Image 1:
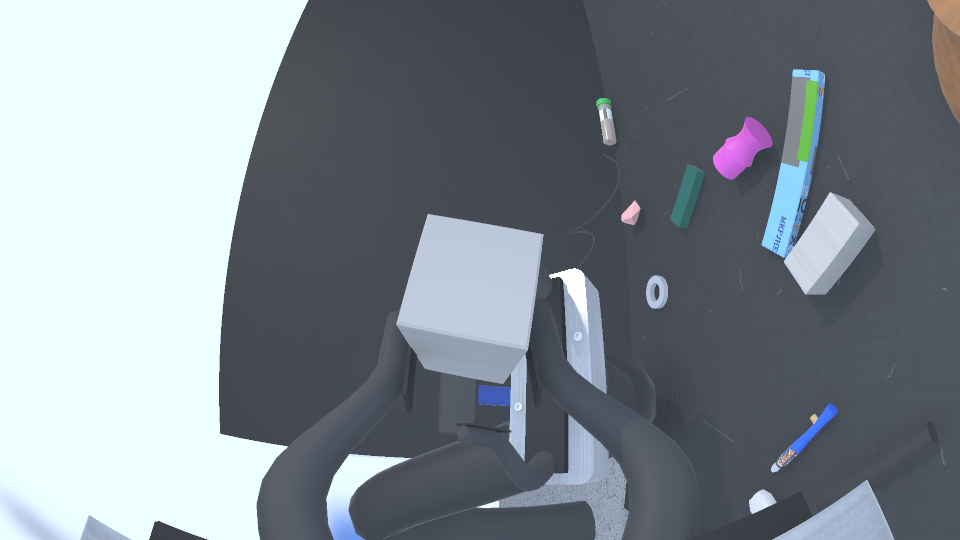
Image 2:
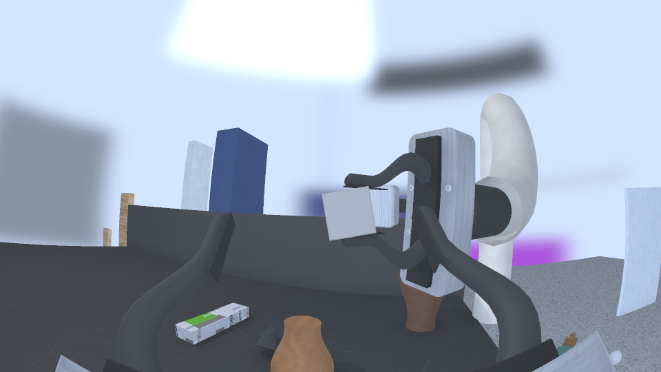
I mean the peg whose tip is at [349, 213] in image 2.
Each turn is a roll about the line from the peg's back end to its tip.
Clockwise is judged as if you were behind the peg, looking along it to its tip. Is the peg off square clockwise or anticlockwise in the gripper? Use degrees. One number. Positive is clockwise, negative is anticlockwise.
13.3
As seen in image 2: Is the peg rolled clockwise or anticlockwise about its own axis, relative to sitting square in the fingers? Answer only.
anticlockwise
